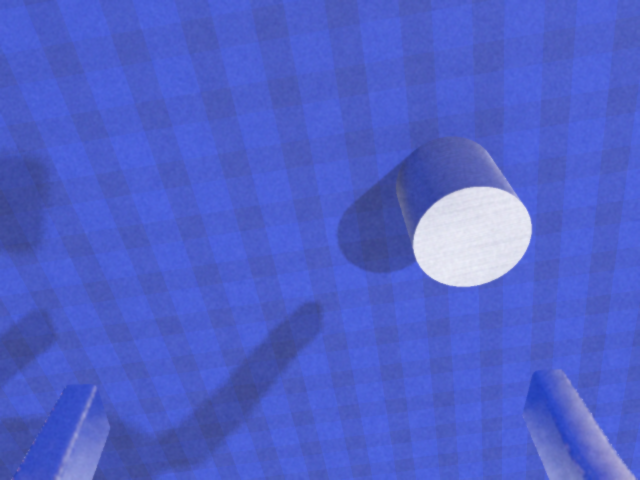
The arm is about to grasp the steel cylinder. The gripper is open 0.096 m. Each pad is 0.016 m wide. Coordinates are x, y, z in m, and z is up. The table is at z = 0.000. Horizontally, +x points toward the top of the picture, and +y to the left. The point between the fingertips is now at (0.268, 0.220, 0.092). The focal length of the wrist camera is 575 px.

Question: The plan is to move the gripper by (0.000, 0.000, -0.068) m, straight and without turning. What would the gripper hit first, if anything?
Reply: The steel cylinder

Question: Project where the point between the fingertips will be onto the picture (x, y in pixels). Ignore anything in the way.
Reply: (312, 241)

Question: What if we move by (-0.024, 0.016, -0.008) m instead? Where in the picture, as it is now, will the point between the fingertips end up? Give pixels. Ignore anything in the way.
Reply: (254, 446)

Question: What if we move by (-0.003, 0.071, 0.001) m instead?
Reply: (4, 420)

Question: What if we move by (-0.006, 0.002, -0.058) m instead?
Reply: (307, 274)

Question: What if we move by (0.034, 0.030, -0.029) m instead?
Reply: (188, 211)

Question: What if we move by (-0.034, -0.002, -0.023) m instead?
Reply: (320, 421)

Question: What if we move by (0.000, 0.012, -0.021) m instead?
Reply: (268, 339)
